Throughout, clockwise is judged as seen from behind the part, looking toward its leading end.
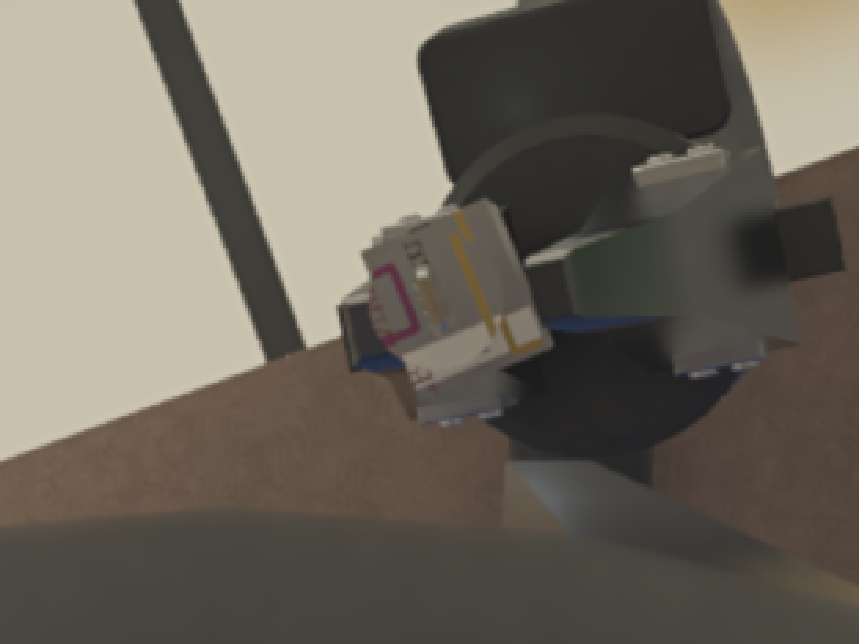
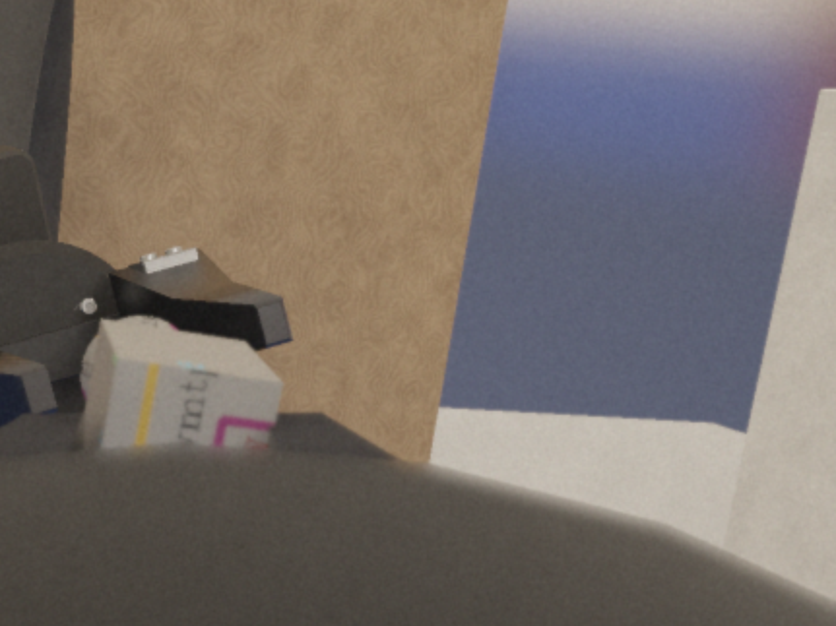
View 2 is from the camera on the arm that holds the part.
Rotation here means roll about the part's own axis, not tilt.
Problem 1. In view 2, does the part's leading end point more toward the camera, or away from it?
Away
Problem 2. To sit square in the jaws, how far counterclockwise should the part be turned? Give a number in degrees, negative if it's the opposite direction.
+10.7
